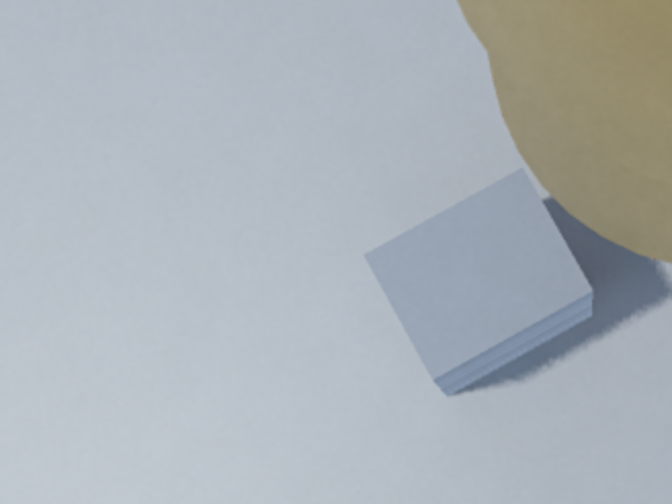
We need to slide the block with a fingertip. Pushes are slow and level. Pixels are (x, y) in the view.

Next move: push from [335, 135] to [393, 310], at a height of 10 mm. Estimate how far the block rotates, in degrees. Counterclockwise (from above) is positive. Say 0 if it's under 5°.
39
